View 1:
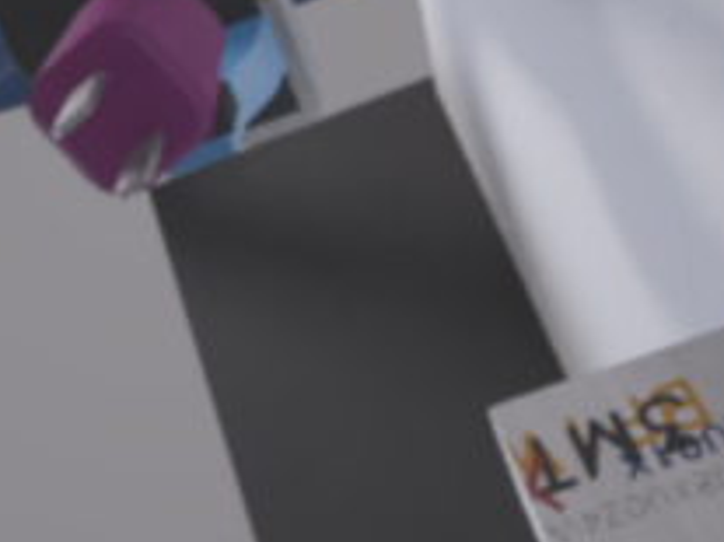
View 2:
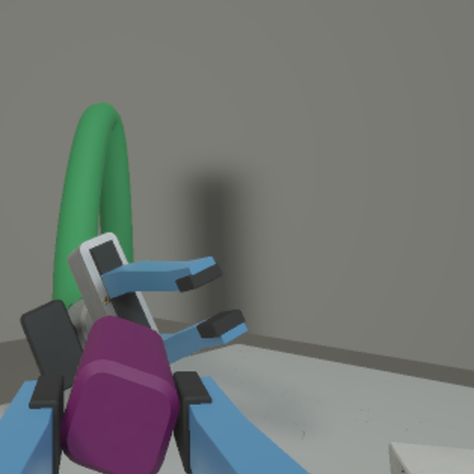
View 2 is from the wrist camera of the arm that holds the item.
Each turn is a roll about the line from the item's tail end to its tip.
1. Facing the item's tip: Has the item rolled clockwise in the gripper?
no

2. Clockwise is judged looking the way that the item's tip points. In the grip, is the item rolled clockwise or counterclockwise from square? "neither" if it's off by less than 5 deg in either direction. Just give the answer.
clockwise
